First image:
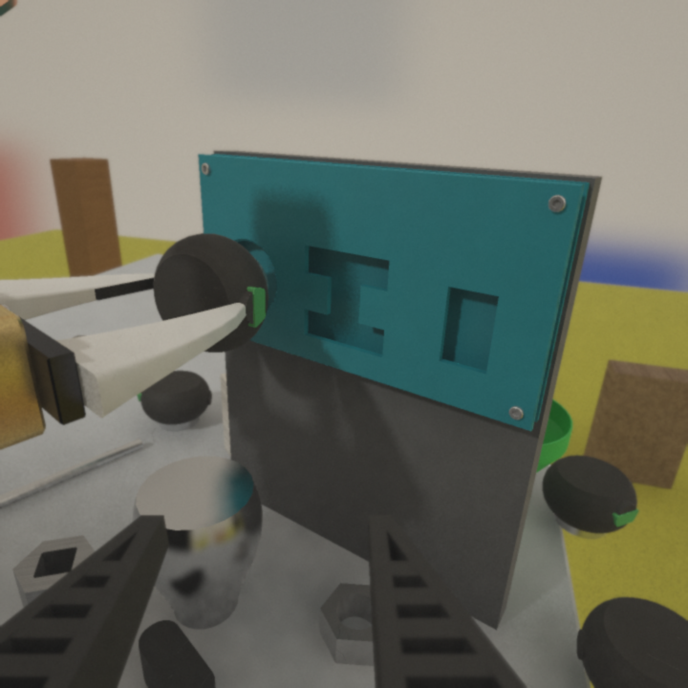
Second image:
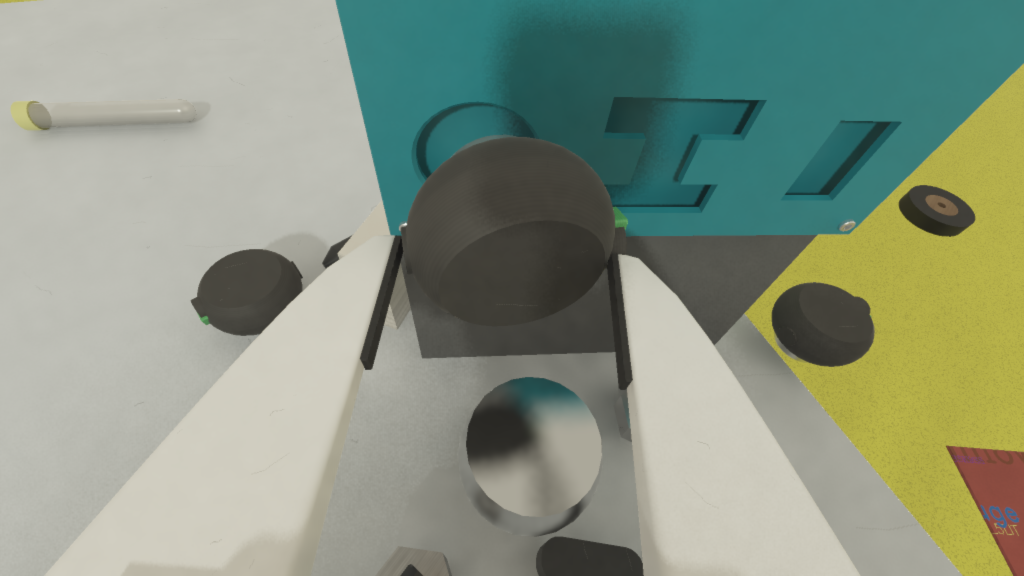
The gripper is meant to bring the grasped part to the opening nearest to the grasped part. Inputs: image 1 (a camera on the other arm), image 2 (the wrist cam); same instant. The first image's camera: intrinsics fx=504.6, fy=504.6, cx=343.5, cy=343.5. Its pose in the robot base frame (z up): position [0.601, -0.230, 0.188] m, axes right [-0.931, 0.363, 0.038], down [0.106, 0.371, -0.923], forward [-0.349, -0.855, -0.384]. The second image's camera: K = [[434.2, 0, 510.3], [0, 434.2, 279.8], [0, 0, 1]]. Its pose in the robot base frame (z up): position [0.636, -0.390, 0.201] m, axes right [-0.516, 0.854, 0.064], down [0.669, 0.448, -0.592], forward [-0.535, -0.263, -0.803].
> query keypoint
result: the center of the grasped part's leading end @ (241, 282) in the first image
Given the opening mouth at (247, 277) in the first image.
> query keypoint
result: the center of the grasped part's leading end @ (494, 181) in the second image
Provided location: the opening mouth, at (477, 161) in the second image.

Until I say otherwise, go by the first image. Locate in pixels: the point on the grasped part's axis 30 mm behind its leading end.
(191, 301)

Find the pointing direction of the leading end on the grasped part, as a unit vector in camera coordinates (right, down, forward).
[0.42, -0.33, 0.84]

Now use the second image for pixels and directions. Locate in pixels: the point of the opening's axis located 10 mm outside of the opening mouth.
(478, 188)

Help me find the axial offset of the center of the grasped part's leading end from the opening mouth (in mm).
8 mm

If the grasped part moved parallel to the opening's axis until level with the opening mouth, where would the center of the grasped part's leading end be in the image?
(493, 161)

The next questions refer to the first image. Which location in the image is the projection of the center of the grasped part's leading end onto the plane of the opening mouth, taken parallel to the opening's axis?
(254, 279)

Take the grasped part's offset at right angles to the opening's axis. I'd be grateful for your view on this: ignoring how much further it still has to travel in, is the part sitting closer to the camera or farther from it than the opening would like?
closer

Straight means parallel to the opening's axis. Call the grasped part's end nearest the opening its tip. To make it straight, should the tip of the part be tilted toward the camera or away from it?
The tip should be tilted 8.1° toward the camera.

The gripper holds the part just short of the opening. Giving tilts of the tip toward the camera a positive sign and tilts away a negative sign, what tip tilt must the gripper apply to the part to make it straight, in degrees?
+8.1°

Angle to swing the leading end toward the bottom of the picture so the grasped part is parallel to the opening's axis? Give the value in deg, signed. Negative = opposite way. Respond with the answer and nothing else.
2.9

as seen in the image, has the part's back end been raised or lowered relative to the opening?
it's been lowered.

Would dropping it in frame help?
No

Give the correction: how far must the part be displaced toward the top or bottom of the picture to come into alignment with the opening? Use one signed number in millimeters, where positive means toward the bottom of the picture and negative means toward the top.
-1 mm
